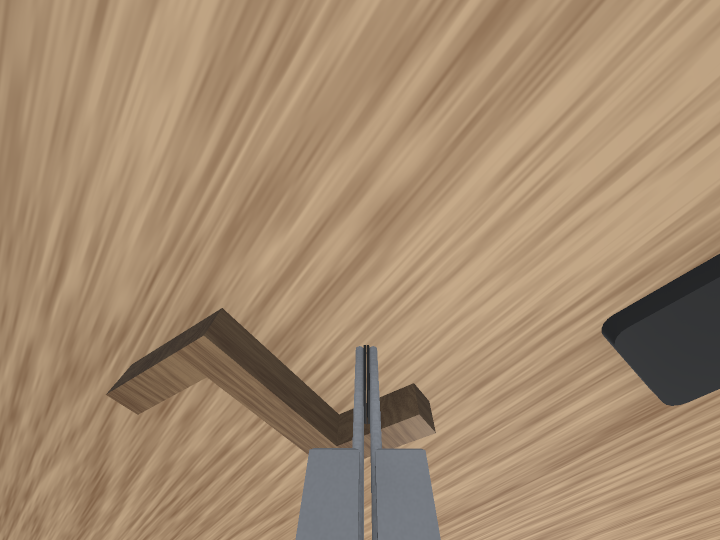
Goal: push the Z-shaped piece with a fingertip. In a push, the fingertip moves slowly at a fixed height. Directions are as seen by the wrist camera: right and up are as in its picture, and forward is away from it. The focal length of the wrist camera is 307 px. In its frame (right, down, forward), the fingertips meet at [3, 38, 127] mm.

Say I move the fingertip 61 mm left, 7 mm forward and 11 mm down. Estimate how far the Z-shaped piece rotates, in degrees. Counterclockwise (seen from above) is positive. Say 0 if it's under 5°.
14

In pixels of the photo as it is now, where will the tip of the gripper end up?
[227, 382]

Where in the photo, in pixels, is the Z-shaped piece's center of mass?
[281, 398]

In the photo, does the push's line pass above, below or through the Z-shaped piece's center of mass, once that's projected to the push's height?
Above it

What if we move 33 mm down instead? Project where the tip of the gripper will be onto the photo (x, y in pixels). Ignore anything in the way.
[366, 442]

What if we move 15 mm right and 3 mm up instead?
[402, 354]

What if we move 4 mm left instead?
[355, 361]
